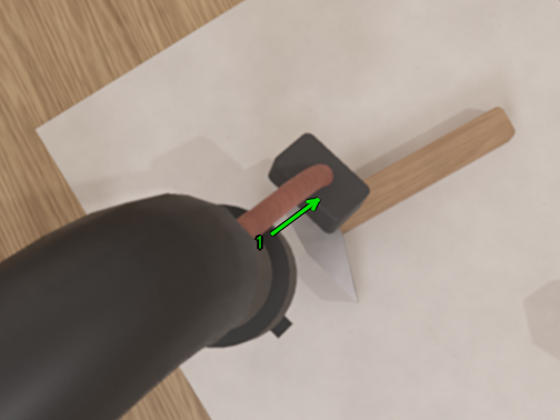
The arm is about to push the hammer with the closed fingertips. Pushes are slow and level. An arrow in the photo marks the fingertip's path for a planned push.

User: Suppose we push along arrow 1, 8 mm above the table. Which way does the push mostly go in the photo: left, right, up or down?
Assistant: right

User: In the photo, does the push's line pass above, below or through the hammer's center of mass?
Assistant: Above it

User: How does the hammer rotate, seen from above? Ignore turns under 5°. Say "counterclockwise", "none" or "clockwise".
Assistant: clockwise
